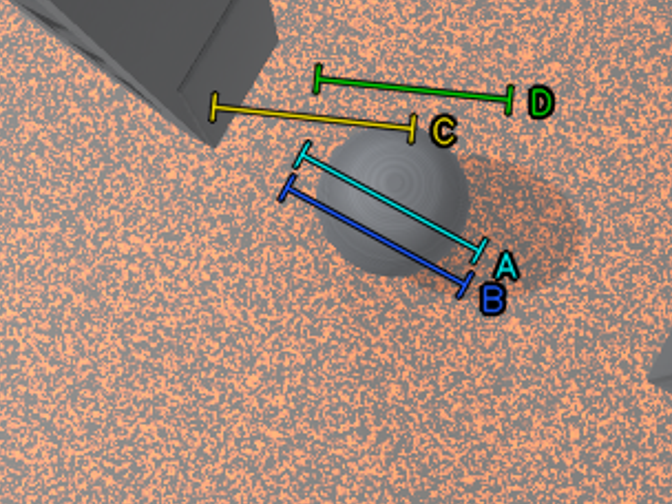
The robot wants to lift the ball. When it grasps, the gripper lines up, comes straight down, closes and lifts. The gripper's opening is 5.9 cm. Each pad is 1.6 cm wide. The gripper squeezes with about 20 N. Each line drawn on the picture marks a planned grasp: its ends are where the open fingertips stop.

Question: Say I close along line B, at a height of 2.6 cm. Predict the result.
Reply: It's held firmly, and lifts cleanly.
